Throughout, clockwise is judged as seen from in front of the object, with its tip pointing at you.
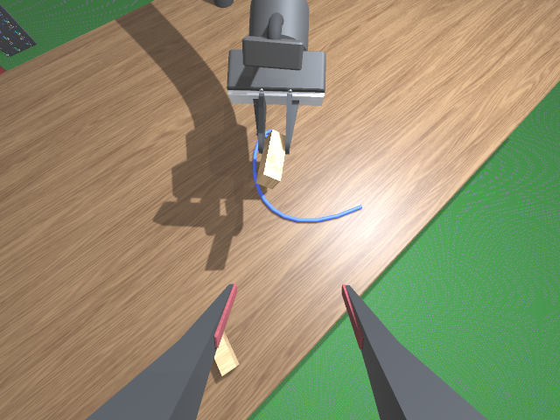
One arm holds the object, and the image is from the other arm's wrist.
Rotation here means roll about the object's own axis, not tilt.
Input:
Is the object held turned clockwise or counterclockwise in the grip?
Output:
Clockwise

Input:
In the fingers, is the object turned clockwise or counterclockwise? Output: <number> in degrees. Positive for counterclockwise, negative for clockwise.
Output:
-29
